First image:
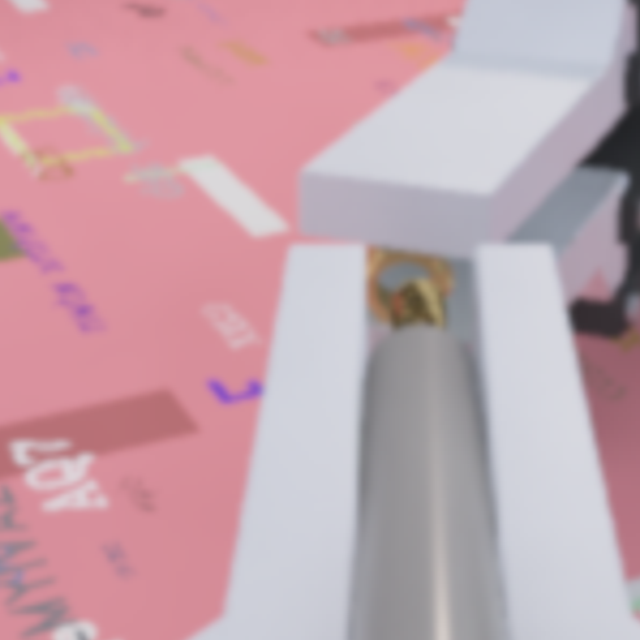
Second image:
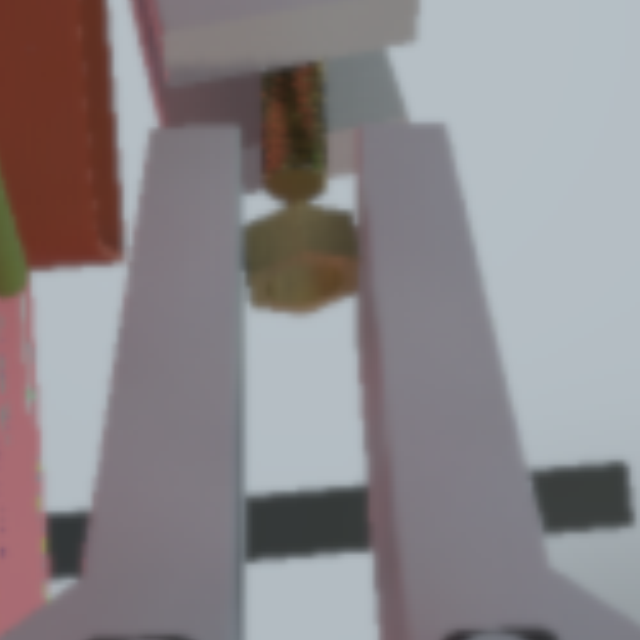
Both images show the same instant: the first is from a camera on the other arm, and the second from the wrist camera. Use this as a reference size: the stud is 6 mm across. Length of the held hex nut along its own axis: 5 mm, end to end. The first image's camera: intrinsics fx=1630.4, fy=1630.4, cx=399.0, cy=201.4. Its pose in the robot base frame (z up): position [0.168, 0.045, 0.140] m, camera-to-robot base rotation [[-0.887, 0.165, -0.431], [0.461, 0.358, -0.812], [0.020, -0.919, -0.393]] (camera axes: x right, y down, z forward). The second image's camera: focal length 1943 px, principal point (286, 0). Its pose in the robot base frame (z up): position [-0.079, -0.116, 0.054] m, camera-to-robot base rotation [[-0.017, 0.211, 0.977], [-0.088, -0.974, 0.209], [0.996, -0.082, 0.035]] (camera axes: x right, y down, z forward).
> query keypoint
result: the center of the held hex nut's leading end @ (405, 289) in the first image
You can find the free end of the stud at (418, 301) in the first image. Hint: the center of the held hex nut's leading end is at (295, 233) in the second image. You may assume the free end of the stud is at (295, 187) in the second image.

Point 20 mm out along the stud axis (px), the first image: (416, 237)
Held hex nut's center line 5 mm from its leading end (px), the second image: (305, 283)
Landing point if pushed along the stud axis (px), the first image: (405, 302)
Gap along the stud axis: 3.8 mm
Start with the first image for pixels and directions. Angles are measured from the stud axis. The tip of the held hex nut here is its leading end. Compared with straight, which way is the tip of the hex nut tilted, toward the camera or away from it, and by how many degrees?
Away from the camera, 8°
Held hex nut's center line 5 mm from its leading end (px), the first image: (403, 267)
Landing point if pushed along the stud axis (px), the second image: (295, 196)
